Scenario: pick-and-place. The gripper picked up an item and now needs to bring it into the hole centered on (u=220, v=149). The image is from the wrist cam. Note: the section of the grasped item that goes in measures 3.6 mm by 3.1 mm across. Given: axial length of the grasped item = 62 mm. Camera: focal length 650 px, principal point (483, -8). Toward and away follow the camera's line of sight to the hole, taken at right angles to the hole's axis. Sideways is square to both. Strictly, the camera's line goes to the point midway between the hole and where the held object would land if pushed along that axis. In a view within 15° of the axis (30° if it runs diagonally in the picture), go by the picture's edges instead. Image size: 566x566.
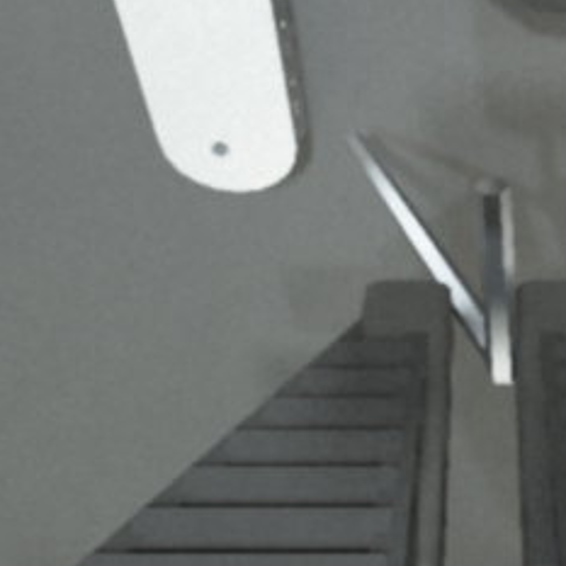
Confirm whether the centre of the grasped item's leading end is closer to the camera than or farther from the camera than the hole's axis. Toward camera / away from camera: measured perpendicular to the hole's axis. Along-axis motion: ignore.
Closer

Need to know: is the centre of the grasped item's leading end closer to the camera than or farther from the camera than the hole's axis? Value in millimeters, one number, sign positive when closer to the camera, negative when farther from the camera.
+15.1

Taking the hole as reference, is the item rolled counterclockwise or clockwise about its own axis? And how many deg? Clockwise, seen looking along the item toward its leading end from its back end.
Can't tell exactly from this view: somewhere between 31.0° clockwise and 13.0° counterclockwise. A closer look or another angle would help.

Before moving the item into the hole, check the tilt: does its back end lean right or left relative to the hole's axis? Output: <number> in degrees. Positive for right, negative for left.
+17.8

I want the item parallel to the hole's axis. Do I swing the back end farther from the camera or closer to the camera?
Farther
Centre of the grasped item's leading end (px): (353, 139)
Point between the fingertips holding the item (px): (483, 313)
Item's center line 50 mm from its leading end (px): (462, 299)
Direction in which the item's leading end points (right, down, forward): [-0.45, -0.20, 0.87]
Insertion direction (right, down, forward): [0.00, -0.50, 0.87]
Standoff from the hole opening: 2.1 mm
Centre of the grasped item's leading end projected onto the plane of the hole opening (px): (355, 131)
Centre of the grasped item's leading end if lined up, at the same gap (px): (216, 156)
